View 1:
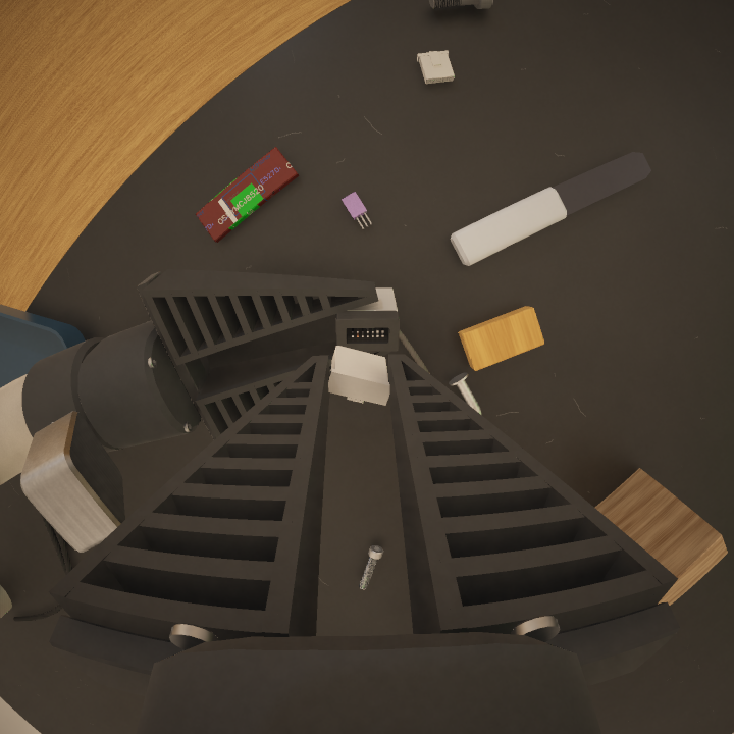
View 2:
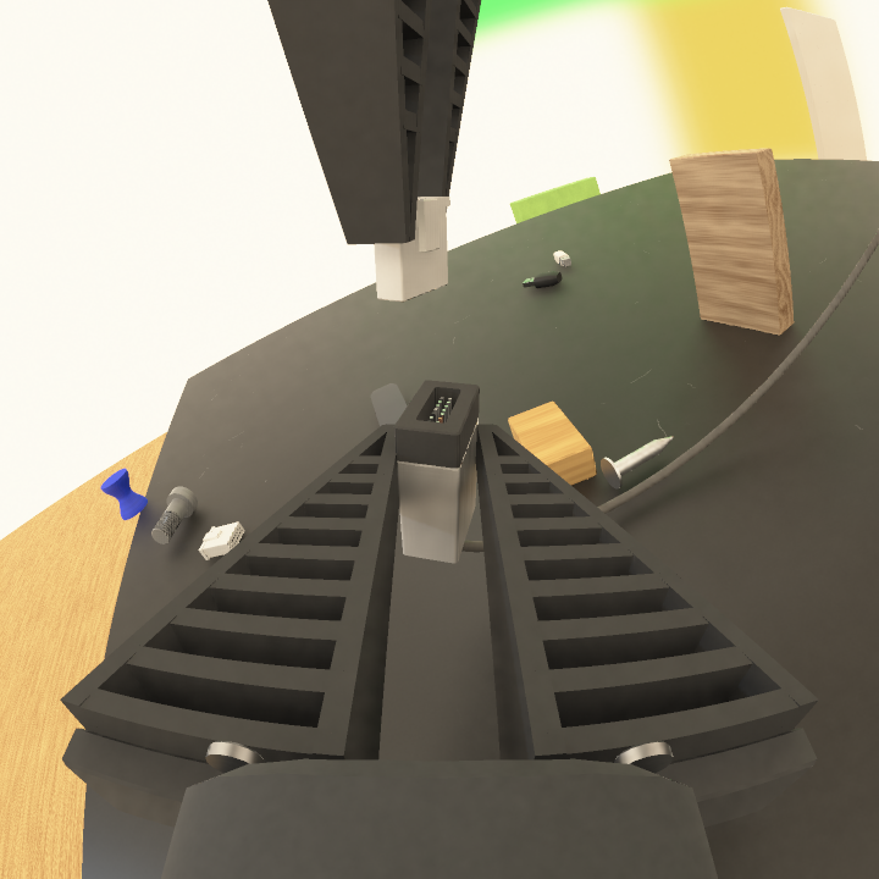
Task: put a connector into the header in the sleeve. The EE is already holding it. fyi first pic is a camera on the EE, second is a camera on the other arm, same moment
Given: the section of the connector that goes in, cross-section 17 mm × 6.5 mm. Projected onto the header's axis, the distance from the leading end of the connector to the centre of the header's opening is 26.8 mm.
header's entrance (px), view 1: (367, 335)
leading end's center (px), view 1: (358, 359)
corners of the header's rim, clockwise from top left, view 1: (345, 328), (389, 327), (389, 343), (346, 343)
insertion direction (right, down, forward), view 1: [-0.01, -0.50, 0.87]
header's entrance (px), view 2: (439, 403)
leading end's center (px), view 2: (414, 291)
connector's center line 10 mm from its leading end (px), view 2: (412, 243)
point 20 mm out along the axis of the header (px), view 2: (439, 319)
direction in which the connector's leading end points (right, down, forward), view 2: [0.03, 0.87, 0.50]
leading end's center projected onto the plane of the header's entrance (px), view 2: (418, 408)
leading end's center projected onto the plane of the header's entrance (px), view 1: (359, 326)

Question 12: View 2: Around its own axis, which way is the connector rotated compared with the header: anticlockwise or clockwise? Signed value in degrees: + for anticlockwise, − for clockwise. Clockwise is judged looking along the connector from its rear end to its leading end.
-17

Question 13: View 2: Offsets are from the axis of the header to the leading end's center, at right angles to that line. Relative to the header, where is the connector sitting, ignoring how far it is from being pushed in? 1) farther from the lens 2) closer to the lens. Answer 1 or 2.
2

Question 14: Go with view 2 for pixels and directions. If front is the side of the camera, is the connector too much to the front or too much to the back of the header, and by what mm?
Too much to the front, 2 mm.

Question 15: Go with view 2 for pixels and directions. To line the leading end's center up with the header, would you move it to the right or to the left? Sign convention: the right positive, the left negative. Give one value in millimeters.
5

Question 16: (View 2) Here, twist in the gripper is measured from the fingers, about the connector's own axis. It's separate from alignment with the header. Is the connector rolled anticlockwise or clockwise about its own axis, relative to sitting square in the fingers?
clockwise

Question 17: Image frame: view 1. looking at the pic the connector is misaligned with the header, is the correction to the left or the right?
to the right
